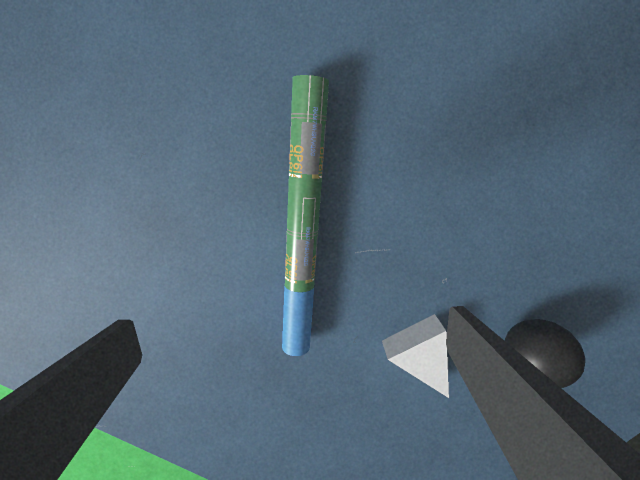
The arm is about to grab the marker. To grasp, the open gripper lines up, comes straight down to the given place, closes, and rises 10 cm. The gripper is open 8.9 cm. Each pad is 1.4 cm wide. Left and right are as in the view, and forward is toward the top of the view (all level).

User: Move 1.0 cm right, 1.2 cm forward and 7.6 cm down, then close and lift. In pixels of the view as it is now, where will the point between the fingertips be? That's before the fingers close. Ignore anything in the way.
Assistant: [323, 224]

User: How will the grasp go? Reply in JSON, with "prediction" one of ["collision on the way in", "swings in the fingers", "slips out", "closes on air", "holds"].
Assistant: {"prediction": "holds"}

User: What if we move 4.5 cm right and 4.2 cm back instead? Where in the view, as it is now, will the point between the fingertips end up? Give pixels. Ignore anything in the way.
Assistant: [432, 439]
